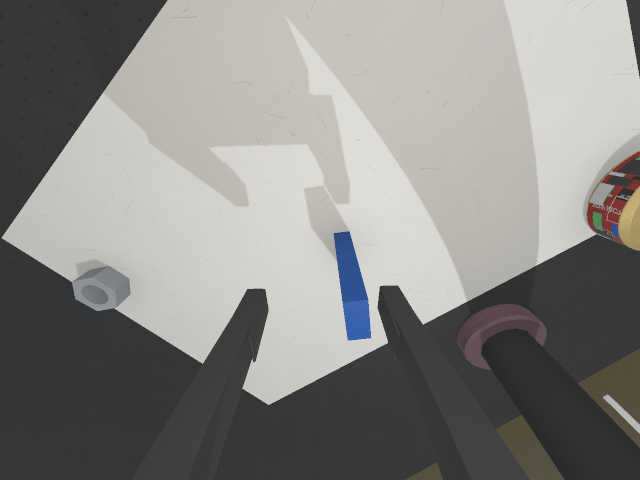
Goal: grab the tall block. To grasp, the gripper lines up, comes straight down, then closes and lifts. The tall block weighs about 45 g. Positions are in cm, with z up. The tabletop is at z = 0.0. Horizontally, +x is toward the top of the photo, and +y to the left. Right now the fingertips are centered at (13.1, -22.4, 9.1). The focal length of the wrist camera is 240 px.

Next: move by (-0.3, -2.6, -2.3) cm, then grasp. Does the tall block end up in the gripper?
Yes

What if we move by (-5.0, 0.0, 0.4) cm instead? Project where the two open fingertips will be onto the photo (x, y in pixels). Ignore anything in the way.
(273, 359) and (372, 357)

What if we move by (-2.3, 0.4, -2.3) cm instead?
(271, 302) and (363, 300)
